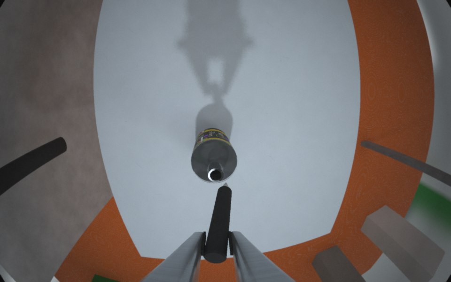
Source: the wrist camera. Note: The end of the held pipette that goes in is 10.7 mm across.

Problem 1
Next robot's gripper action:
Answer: Swing the held pipette's back end 10° to the right, pivoting on its tip. Move the held pipette 8.9 mm to the left and 10.6 mm toward the viewer. Then push it straight in.

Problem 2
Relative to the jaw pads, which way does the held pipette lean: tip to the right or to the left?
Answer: Right
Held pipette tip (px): (225, 183)
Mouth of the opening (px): (215, 175)
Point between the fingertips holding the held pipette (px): (217, 234)
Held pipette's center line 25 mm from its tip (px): (224, 196)
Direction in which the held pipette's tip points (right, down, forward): [0.07, -0.24, 0.97]
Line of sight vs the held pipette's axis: 29°
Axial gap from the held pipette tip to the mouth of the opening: 1.4 mm
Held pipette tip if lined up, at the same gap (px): (215, 176)
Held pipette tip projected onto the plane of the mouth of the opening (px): (225, 182)
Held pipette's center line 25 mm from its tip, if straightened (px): (228, 196)
